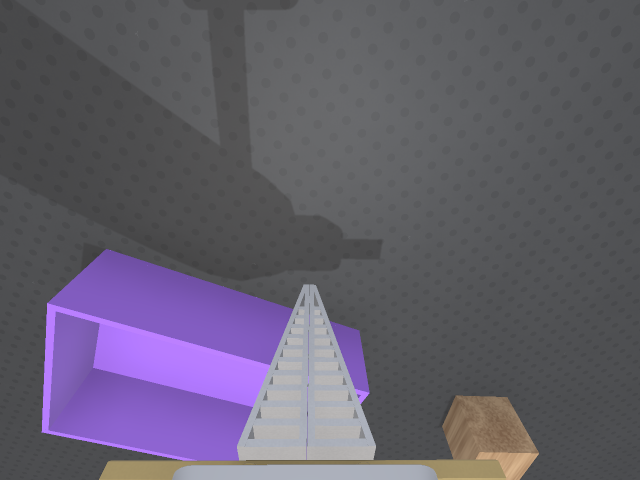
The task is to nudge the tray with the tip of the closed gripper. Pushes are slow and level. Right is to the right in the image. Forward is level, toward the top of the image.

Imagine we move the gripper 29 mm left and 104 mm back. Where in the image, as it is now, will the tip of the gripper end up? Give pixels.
(272, 405)

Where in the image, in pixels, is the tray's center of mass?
(214, 368)

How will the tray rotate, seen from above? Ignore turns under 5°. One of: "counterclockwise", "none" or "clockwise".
clockwise
